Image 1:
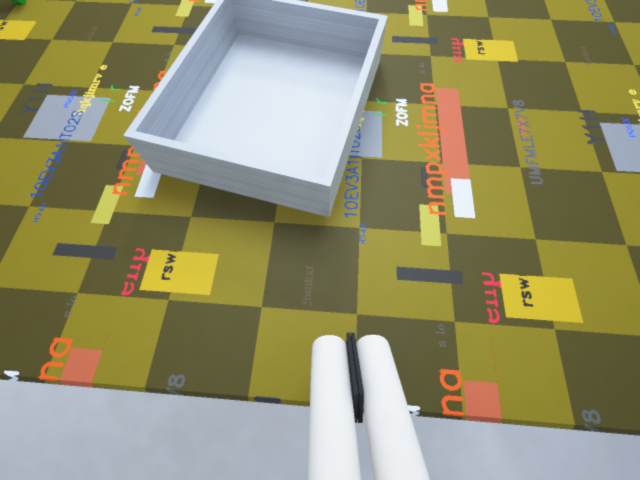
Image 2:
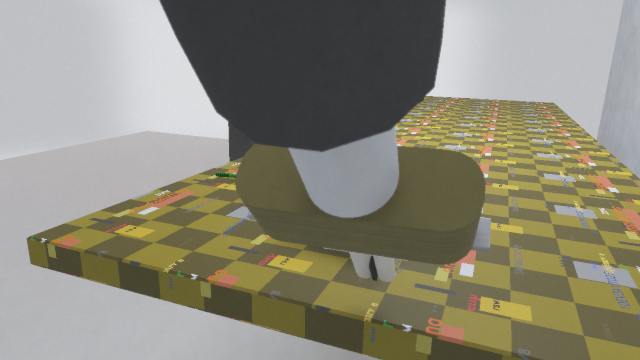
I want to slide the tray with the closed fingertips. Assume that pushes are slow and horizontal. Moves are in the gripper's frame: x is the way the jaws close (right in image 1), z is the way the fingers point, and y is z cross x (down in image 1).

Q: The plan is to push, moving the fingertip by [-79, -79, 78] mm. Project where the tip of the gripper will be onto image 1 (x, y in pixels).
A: [185, 117]

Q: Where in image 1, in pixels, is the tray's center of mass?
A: [273, 99]

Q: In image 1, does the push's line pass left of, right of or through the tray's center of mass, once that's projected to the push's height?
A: Left of it

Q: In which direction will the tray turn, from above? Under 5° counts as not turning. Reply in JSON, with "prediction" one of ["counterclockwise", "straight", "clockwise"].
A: {"prediction": "clockwise"}
